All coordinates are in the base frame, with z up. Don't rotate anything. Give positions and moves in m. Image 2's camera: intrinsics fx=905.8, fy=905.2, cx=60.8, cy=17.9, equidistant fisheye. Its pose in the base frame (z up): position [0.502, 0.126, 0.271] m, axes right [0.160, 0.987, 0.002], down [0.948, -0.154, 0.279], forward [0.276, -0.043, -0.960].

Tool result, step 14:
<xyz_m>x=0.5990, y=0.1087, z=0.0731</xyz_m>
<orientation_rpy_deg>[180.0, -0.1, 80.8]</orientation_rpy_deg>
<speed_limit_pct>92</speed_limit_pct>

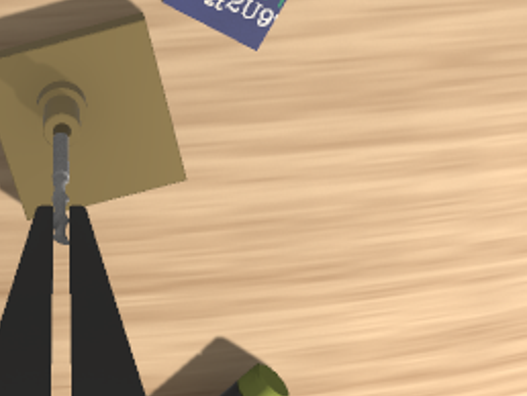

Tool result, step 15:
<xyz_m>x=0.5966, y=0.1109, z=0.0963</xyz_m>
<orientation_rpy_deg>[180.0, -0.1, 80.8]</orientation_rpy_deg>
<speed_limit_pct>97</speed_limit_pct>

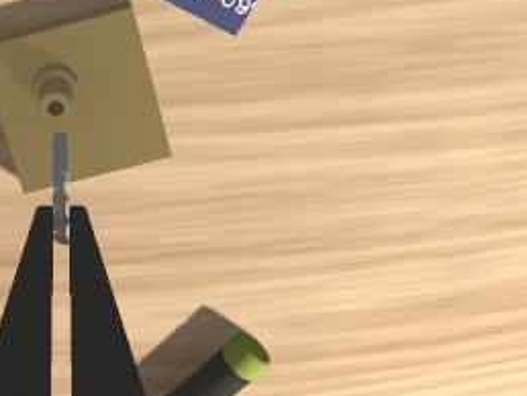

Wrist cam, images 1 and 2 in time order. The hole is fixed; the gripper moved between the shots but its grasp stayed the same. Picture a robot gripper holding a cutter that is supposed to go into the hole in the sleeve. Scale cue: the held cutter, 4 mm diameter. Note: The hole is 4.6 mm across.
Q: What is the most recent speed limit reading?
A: 97%

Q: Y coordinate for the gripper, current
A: 0.1109

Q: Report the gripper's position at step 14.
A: x=0.5990, y=0.1087, z=0.0731
